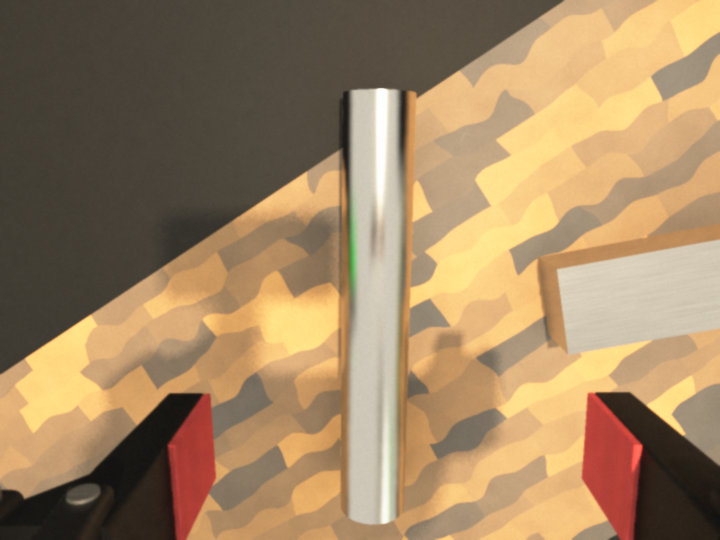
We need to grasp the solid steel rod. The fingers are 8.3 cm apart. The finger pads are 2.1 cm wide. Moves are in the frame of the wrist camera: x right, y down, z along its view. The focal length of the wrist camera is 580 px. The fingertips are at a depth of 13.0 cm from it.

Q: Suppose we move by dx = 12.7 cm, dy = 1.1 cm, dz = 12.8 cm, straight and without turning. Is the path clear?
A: Yes.

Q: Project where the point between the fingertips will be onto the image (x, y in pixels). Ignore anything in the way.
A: [663, 378]

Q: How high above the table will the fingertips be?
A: 4.3 cm

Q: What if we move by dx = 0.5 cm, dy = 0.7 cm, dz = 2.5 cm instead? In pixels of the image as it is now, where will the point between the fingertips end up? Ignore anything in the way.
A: [410, 435]

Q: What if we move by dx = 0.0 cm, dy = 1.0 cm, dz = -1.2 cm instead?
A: [401, 502]

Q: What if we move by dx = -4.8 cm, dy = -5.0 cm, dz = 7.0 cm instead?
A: [244, 232]
